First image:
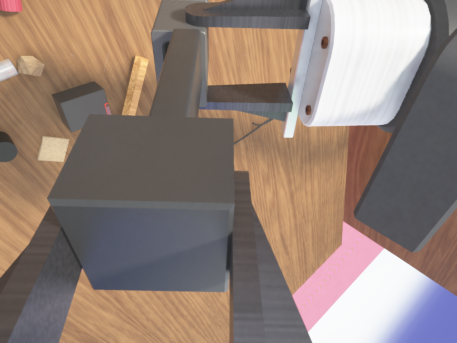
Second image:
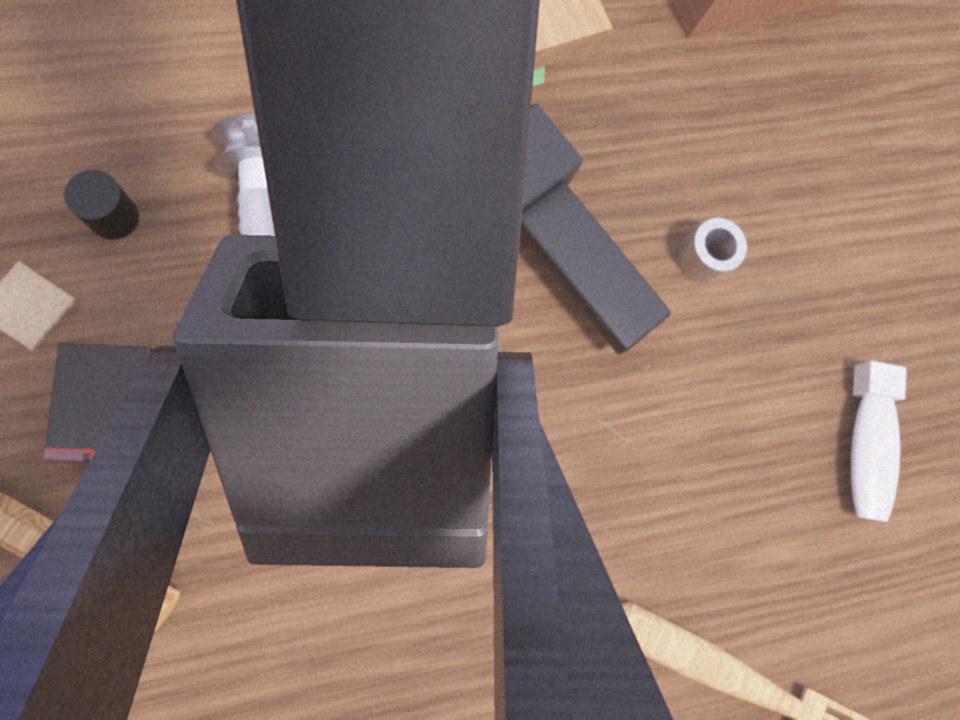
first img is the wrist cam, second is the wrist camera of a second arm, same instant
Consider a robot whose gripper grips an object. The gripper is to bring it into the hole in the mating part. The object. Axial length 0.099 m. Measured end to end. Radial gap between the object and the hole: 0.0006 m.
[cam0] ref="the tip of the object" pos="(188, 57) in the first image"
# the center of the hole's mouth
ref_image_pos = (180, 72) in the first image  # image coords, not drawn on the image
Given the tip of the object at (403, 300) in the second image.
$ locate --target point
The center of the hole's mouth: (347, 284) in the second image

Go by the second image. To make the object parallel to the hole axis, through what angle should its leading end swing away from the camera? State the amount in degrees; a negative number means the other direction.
+1
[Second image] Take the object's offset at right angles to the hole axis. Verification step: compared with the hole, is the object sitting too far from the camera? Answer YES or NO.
NO
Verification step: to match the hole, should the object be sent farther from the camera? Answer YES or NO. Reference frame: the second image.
YES
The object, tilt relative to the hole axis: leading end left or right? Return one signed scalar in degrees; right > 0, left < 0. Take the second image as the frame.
-1
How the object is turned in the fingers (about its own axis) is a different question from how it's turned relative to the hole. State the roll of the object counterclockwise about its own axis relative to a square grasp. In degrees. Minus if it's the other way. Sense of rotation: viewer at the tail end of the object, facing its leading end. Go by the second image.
0
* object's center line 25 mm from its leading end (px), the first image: (182, 87)
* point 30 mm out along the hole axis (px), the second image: (318, 35)
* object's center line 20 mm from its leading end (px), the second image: (398, 144)
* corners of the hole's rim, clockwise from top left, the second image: (250, 254), (457, 258), (455, 318), (224, 313)
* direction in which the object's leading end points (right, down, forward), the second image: [-0.04, 0.76, 0.65]
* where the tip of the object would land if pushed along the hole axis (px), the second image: (403, 303)
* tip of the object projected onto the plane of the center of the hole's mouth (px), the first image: (188, 57)
